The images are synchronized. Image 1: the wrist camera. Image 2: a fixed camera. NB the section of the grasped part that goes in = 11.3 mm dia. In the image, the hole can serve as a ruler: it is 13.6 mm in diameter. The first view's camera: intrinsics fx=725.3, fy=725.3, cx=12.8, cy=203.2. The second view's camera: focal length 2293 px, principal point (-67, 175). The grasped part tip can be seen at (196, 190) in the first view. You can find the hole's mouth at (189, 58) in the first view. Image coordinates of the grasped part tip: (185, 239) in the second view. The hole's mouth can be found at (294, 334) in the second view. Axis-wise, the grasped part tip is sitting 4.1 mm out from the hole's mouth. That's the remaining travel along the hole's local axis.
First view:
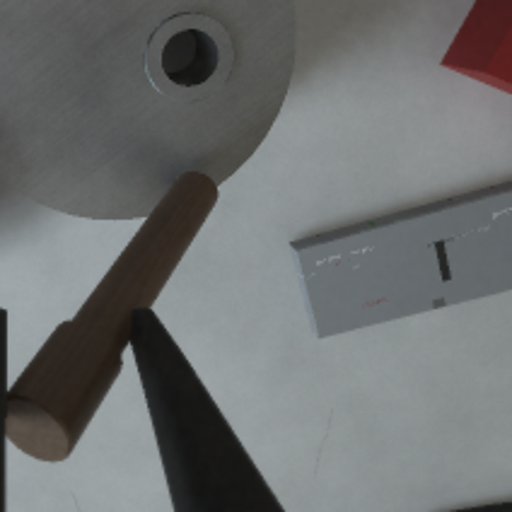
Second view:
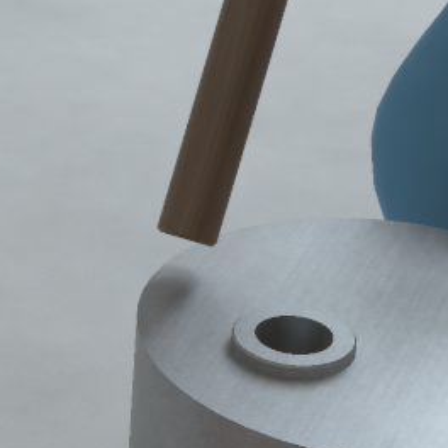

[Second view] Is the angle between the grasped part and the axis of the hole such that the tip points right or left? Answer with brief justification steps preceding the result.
Tip at (185, 239)
30 mm back along its center line: (231, 81)
If it were straight, that would be at (196, 88)
The difference has a component of 33.5 px right
At about 5.6 px/mm, that's 33.5 / 5.6 = 6.0 mm
Its rear end leans asin(6.0 / 30) = 12° that way, so its tip points left
Answer: Left
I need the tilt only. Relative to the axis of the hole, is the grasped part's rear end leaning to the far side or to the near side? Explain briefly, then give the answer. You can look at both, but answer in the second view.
If it were straight, the grasped part would be seen about 63° from end-on
It's seen about 91° from end-on
Its rear end leans 91 - 63 = 28° to the far side, so its tip points to the near side
Answer: Far side
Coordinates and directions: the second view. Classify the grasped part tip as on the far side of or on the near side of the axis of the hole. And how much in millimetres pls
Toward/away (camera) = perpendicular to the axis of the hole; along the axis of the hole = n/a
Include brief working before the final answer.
Tip at (185, 239), hole at (294, 334)
Gap along the axis ≈ 4.1 mm
Pushed straight in, it lands at (184, 259)
Its miss has a component of 65.8 px to the far side
Scale that way ≈ 2.69 px/mm
Offset = 65.8 / 2.69 = 24.5 mm
Answer: Far side, 24.5 mm
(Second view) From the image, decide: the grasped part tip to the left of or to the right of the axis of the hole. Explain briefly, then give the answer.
Tip at (185, 239), hole at (294, 334)
Gap along the axis ≈ 4.1 mm
Pushed straight in, it lands at (184, 259)
Its miss has a component of 115.8 px left
Scale that way ≈ 5.67 px/mm
Offset = 115.8 / 5.67 = 20.4 mm
Answer: Left
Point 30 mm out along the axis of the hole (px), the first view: (211, 69)
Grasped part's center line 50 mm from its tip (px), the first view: (115, 309)
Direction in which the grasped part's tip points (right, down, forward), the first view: [0.50, -0.48, 0.72]
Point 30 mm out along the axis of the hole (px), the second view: (309, 178)
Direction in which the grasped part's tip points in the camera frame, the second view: [-0.28, 0.96, -0.01]
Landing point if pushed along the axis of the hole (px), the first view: (194, 186)
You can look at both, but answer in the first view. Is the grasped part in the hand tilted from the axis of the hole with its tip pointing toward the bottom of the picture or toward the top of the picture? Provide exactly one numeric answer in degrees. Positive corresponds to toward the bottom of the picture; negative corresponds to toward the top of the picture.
-16
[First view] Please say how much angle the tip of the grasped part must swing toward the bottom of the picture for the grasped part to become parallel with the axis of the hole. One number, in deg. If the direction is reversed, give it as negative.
16
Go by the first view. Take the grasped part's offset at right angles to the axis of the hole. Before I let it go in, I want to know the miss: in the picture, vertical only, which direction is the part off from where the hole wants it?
Down
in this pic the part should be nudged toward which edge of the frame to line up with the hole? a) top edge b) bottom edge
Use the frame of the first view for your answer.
a
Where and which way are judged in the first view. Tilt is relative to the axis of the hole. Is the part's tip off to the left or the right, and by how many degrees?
The right, 25°
